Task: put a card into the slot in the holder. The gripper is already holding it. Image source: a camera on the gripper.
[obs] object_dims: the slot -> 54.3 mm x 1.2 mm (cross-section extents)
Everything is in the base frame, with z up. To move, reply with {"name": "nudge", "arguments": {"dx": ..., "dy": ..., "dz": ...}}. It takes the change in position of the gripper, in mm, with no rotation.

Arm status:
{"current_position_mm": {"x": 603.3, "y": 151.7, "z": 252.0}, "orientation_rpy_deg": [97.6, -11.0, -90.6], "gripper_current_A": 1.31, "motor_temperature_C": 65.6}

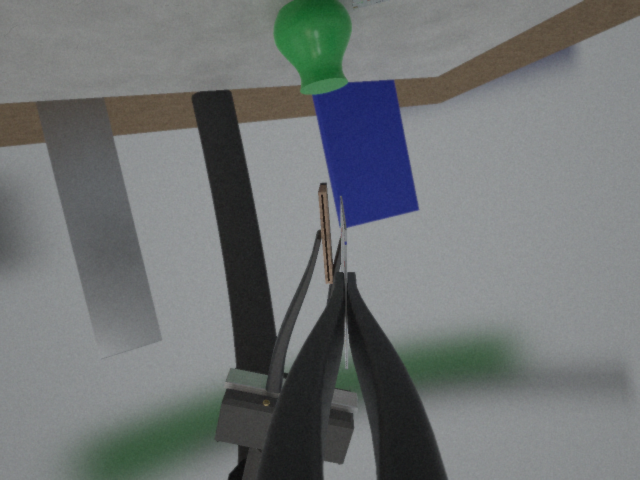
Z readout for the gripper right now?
252.0 mm
